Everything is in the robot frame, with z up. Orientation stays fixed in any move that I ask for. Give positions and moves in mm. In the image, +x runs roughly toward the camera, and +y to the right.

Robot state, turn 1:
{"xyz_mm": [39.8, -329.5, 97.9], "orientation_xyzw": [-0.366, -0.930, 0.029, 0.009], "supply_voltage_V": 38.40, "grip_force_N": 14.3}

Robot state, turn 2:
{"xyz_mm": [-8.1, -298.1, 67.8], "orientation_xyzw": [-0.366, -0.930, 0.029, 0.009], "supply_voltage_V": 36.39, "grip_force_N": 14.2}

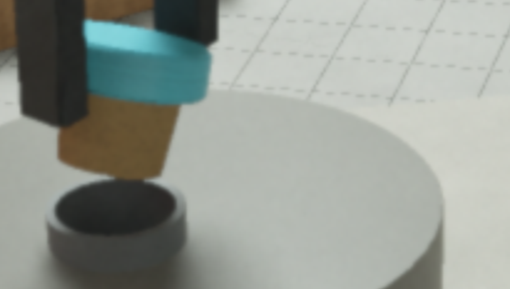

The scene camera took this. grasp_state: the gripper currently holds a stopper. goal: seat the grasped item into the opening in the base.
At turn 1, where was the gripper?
[39.8, -329.5, 97.9]
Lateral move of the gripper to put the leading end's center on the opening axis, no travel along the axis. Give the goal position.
[-3.6, -297.6, 67.8]
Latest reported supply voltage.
36.39 V
